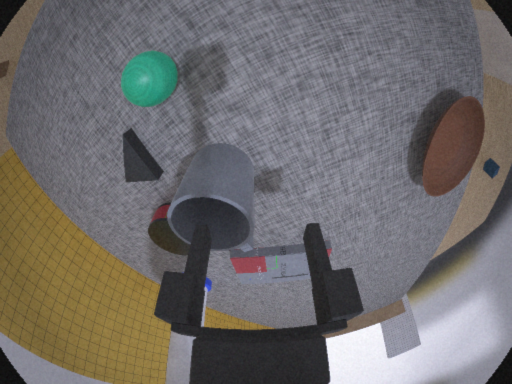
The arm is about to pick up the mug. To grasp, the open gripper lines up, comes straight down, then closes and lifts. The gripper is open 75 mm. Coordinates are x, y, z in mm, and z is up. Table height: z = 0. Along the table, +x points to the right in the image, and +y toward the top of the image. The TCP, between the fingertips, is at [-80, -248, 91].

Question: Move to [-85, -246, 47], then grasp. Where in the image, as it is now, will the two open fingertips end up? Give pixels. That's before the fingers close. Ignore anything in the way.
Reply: [212, 195] and [291, 193]

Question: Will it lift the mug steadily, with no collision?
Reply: Yes.

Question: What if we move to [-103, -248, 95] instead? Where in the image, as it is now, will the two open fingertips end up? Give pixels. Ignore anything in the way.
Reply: [182, 236] and [276, 236]

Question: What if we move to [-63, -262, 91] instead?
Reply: [232, 243] and [319, 240]

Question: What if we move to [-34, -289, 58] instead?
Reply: [264, 231] and [330, 228]

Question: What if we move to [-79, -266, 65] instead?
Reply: [218, 222] and [296, 221]
